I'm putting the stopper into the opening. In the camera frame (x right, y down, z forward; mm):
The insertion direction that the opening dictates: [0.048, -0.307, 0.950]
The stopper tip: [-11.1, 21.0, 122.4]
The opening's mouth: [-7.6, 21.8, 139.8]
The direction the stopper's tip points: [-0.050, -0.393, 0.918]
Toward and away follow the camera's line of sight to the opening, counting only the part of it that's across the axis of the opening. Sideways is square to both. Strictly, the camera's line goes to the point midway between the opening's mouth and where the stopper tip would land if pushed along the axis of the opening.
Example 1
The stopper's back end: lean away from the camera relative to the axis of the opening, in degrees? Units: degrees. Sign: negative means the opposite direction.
3.8
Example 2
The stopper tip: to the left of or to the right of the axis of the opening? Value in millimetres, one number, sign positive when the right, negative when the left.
-4.0
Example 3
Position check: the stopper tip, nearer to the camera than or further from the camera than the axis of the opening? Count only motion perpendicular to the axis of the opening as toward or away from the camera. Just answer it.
nearer
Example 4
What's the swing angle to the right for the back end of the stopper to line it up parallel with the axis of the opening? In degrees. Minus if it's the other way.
-6.7
